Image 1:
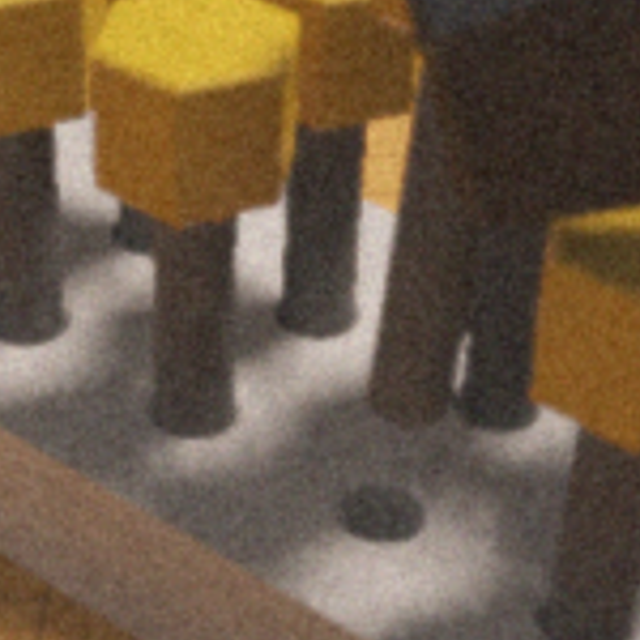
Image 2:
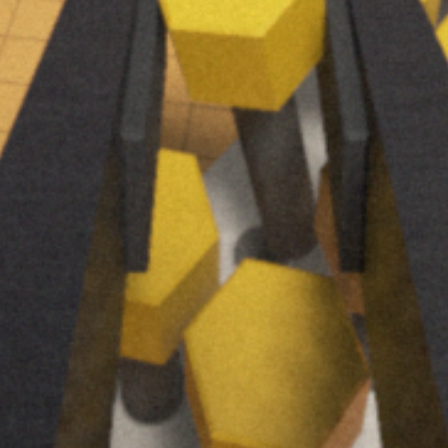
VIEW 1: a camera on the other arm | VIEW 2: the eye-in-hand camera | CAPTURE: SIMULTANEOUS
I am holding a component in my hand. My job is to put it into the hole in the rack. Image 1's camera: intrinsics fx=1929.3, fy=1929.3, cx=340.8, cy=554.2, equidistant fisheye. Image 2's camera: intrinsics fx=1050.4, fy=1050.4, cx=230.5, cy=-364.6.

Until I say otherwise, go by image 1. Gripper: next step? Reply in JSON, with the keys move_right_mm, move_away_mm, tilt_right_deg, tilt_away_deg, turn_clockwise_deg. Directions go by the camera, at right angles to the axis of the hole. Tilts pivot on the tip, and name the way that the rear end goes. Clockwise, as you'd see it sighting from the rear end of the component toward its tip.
{"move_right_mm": -1.5, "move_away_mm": -4.2, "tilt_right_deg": -4, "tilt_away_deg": 8, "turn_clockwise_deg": 0}
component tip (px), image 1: (408, 395)
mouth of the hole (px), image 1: (382, 509)
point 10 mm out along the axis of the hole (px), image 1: (389, 426)
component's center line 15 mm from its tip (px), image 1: (431, 276)
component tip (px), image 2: (292, 229)
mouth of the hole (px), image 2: (261, 252)
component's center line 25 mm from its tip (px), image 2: (269, 131)
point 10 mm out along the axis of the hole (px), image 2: (262, 214)
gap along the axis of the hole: 10.3 mm
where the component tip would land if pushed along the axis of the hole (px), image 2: (290, 268)
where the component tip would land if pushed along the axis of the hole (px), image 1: (400, 479)
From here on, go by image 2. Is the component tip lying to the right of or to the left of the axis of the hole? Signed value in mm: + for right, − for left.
4.1
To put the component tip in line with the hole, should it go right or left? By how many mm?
4.1 mm left
